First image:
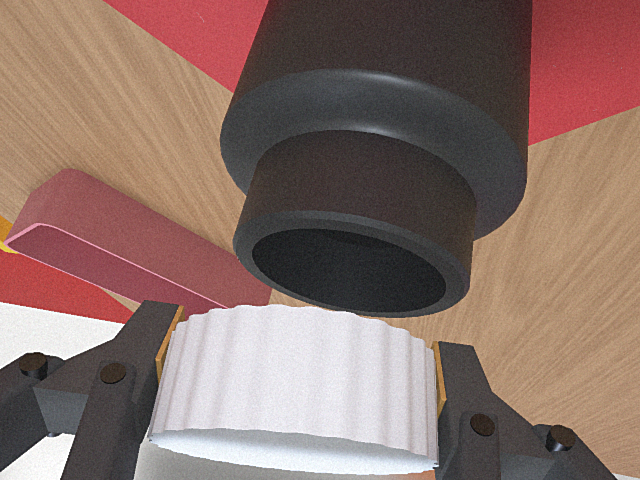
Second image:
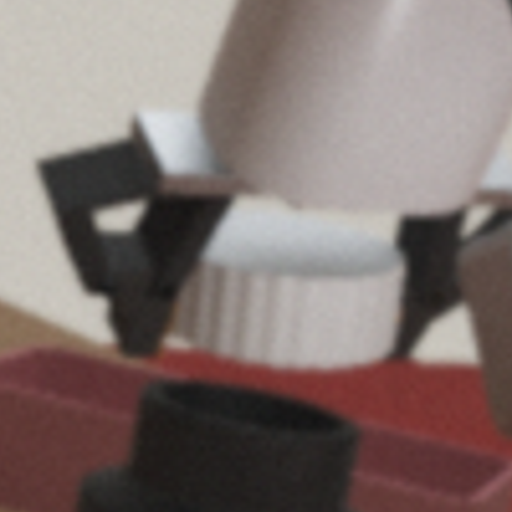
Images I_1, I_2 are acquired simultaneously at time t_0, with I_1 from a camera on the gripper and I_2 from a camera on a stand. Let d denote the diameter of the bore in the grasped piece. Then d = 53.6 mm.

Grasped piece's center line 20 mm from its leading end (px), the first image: (293, 452)
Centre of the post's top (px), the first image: (346, 276)
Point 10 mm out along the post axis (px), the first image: (338, 319)
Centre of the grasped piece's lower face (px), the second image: (273, 328)
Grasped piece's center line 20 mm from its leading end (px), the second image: (283, 246)
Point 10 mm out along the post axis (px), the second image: (260, 365)
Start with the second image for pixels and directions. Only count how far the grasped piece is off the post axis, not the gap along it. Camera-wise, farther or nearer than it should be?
Farther
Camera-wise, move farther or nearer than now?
Nearer
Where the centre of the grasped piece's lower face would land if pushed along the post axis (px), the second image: (259, 400)
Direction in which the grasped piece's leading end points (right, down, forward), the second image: [-0.14, 0.91, 0.39]
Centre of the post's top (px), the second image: (252, 407)
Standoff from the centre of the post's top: 18 mm
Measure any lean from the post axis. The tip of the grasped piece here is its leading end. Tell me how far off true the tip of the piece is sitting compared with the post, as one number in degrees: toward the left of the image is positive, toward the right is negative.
-4°
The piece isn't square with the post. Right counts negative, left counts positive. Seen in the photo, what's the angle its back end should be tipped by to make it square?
-4°
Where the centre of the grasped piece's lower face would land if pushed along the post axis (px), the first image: (319, 283)
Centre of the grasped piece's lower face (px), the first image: (303, 355)
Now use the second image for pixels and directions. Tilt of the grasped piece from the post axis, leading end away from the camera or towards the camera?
Away
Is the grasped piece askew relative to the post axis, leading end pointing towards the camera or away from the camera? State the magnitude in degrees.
Away, 7 degrees
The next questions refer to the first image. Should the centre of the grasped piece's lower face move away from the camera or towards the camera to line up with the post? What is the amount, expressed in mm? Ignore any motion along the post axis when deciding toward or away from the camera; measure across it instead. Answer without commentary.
Towards, 7 mm
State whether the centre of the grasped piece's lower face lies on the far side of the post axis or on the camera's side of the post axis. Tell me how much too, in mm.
Far side, 7 mm
